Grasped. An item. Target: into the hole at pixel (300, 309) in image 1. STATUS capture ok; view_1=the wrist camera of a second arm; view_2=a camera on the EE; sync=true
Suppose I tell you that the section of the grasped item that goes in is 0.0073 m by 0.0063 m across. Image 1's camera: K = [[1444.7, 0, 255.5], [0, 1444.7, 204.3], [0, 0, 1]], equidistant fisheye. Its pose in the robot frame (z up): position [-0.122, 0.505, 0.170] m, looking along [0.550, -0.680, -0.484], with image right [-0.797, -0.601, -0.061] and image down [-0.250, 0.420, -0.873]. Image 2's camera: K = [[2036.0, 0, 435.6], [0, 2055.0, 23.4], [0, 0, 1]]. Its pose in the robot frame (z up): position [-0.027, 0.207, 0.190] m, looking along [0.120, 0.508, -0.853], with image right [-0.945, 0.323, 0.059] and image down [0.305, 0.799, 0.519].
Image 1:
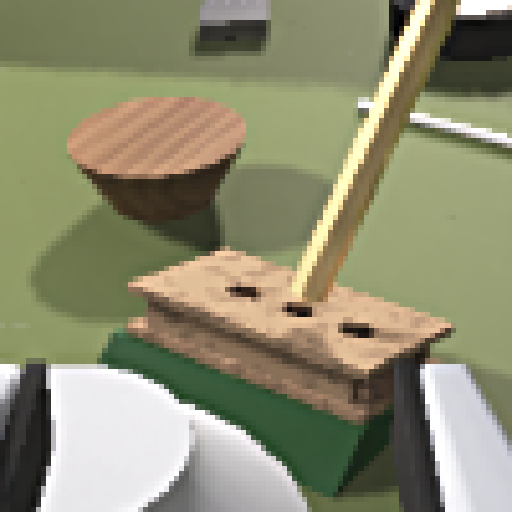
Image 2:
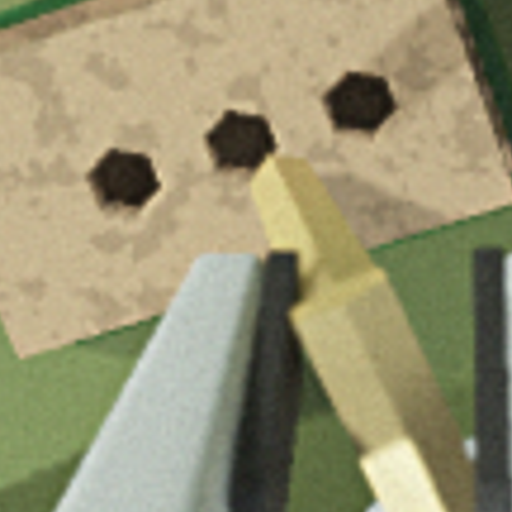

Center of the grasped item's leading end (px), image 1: [306, 297]
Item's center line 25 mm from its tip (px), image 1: [359, 180]
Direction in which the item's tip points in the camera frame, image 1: [-0.38, 0.88, 0.27]
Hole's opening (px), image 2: [242, 144]
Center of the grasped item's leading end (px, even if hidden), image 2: [285, 186]
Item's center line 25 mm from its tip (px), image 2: [302, 222]
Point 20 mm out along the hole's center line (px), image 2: [218, 222]
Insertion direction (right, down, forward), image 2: [0.02, -0.31, 0.95]
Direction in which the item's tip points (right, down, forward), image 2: [-0.14, -0.05, 0.99]
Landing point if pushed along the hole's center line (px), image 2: [289, 168]
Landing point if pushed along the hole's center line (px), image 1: [304, 320]

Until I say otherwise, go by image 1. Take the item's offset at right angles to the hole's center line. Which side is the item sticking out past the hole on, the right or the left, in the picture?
right

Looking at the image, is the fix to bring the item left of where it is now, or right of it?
The fix is to bring it left.

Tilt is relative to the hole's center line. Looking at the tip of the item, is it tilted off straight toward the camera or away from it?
Toward

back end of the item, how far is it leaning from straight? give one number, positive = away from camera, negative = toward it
+2.1°

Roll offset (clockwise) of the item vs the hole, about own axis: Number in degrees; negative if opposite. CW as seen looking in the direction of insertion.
-5.2

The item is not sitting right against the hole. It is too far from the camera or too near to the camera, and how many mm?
Too near to the camera, by 5.4 mm.

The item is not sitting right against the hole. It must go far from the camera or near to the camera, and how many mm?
Far from the camera, by 5.4 mm.

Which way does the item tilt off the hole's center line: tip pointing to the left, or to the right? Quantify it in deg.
17.5 deg left

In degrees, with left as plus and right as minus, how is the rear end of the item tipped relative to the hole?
-17.5°

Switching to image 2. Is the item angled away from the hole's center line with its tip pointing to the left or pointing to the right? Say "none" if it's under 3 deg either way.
Left
